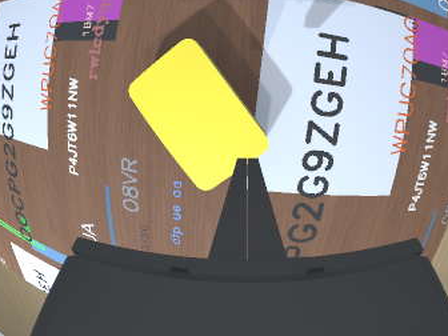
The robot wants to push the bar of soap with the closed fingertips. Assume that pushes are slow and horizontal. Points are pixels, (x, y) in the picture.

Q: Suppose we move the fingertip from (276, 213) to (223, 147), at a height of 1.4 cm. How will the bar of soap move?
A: It slides along with almost no turn.
